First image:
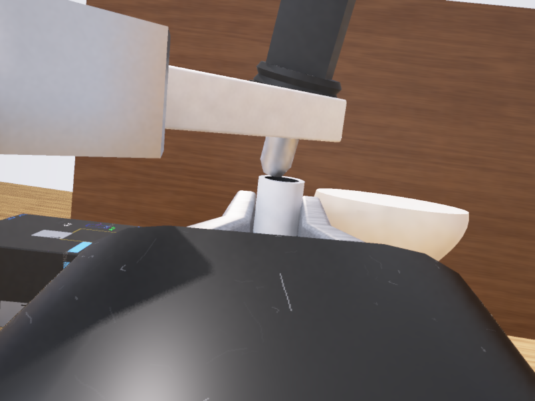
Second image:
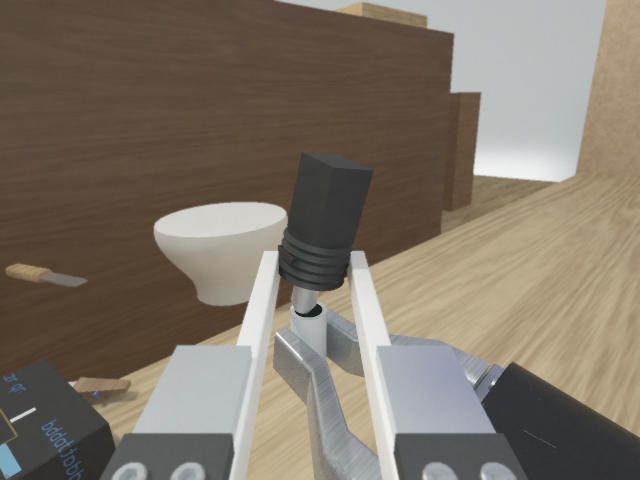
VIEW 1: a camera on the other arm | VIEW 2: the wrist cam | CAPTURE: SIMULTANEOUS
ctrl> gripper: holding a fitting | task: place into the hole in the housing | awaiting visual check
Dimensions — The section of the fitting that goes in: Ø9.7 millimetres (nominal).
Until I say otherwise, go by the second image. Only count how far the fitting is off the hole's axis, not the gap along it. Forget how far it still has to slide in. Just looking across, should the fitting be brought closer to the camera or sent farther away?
farther away

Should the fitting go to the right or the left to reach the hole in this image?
The right

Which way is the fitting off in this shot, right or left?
It's off to the left.

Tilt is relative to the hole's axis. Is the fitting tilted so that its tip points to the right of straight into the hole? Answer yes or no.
no
